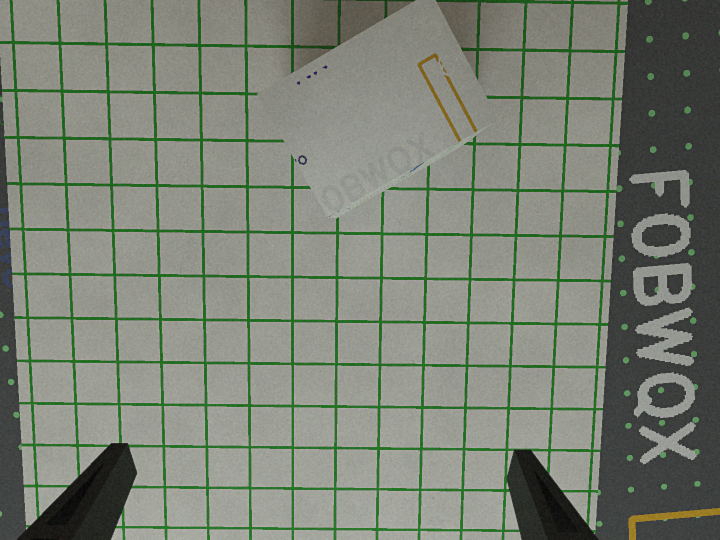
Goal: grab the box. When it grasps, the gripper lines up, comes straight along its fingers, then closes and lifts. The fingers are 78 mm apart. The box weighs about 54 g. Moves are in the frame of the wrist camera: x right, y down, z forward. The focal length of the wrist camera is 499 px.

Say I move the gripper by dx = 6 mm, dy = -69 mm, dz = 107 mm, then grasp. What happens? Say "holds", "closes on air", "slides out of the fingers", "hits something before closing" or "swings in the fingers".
slides out of the fingers

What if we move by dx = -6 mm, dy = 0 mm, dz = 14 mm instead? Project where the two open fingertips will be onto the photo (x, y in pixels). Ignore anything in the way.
(132, 436) and (466, 441)

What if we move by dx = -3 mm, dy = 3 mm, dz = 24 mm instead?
(165, 434) and (470, 439)
